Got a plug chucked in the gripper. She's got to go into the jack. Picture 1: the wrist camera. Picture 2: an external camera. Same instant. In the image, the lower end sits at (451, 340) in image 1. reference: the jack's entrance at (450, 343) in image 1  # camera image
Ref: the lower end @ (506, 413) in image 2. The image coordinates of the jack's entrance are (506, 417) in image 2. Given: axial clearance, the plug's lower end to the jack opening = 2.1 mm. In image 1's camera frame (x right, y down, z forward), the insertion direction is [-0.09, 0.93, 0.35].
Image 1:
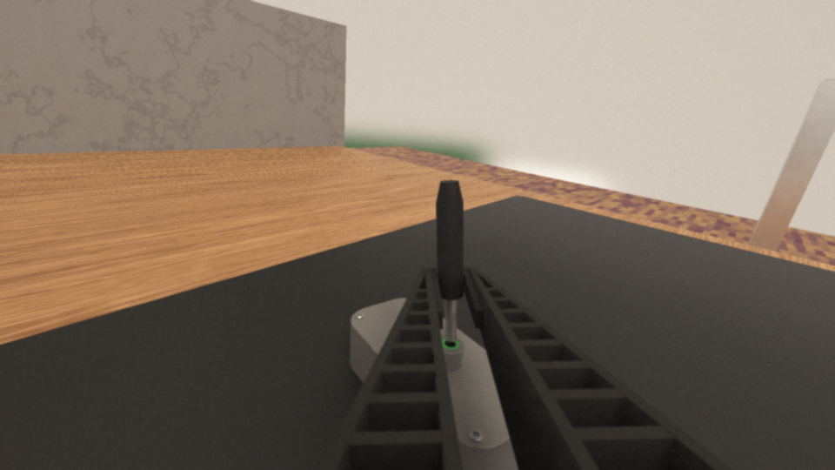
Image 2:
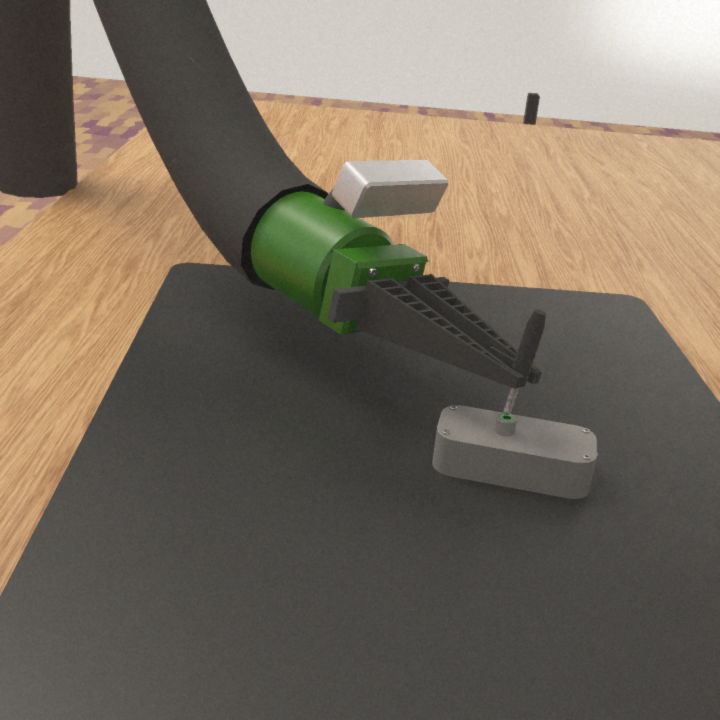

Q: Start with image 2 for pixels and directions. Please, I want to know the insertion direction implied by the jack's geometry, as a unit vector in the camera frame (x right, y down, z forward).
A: [-0.08, 0.90, 0.44]
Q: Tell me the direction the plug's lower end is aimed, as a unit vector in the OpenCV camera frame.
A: [-0.22, 0.89, 0.40]
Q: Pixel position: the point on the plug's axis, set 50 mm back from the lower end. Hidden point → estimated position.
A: (535, 325)
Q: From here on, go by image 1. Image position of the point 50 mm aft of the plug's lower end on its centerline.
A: (449, 203)
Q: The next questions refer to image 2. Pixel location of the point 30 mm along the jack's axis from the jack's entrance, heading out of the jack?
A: (515, 365)
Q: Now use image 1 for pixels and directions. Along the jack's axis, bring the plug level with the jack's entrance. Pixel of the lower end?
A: (450, 344)
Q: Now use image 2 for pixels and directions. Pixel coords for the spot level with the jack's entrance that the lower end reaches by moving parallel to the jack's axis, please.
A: (505, 417)
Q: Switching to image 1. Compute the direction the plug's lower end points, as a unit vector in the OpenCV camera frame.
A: [0.04, 0.96, 0.28]
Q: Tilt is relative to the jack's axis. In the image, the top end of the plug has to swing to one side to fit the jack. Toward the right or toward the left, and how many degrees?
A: Toward the right, 8°
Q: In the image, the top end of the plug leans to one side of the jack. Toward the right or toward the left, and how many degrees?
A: Toward the left, 8°
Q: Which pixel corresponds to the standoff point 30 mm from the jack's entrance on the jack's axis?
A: (461, 269)
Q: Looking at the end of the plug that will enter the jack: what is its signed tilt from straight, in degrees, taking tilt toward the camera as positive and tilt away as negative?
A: 3°
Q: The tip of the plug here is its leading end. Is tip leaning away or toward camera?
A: toward
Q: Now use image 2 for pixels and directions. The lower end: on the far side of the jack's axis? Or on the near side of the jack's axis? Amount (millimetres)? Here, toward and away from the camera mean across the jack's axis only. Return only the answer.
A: far side, 0.4 mm
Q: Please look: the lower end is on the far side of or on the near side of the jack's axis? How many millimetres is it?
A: far side, 0.4 mm
